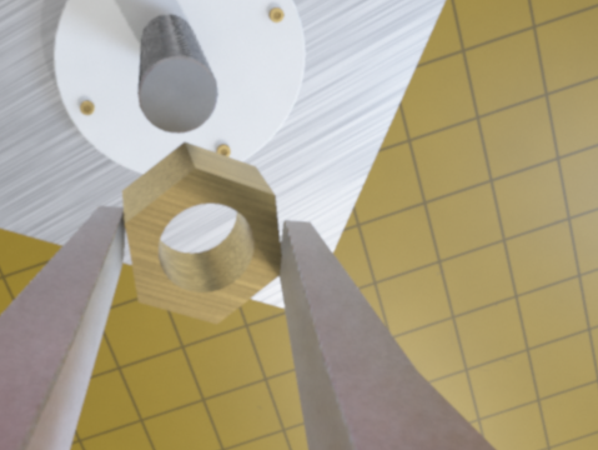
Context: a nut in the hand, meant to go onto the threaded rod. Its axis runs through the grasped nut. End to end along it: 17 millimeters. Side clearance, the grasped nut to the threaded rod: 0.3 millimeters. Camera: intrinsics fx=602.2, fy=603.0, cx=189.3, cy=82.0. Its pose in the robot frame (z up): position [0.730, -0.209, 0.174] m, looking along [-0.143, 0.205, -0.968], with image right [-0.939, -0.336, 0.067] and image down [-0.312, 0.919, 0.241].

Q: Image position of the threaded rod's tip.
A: [178, 96]

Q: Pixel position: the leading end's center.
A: [194, 213]

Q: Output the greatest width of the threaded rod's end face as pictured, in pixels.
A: 75

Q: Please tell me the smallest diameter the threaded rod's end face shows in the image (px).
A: 72

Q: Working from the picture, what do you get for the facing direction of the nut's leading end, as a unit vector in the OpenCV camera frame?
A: [-0.14, -0.23, 0.96]

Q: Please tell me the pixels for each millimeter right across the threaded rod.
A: 4.2

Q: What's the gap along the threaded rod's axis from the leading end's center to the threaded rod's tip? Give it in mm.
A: 7.6 mm

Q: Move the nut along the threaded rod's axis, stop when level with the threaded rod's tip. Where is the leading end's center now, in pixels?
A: [192, 199]

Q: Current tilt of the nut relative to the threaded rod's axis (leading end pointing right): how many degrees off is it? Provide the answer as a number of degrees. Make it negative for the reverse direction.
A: -4

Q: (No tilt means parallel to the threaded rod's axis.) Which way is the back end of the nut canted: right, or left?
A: It's canted right.

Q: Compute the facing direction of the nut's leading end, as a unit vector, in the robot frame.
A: [0.07, 0.04, -1.00]

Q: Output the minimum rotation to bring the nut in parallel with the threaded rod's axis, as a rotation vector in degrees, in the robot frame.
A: [-2, 4, 0]

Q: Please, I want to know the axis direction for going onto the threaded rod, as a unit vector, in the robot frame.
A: [0.00, 0.00, -1.00]

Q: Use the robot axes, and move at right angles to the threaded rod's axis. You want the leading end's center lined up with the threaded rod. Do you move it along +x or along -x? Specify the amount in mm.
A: 12.3 mm +x

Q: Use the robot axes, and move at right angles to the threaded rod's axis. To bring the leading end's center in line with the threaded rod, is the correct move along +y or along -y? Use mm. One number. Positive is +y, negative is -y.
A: -24.3

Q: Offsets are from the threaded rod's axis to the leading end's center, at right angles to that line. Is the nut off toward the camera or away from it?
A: away

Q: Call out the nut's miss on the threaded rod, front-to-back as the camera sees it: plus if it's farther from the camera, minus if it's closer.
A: +27.2 mm
